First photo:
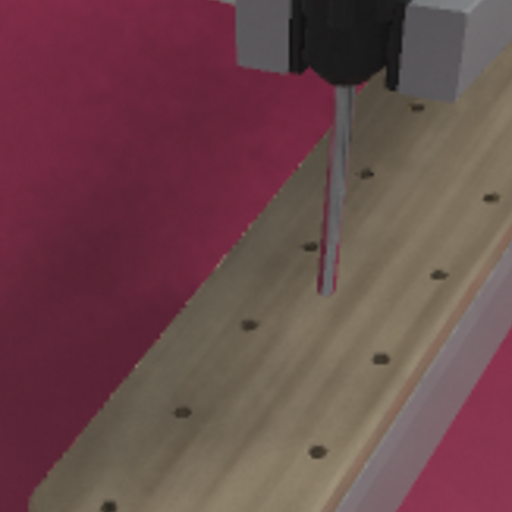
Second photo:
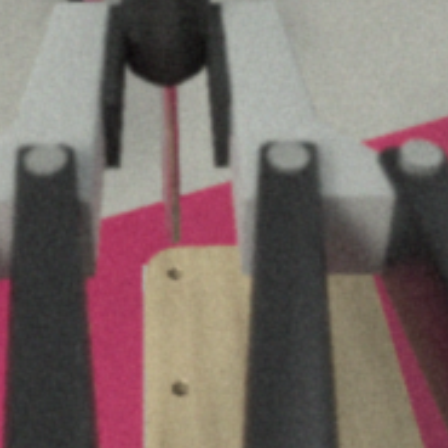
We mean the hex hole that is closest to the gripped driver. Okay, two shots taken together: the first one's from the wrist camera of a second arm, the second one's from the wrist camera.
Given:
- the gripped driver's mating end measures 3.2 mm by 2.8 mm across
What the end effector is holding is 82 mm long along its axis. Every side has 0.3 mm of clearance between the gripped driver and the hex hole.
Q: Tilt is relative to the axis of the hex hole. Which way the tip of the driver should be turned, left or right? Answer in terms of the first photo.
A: It should be turned to the right.
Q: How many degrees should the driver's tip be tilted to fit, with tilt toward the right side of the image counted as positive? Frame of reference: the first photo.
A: 2°
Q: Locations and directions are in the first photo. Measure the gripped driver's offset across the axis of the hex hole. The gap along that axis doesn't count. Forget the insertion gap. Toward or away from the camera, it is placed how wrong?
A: Too much toward the camera
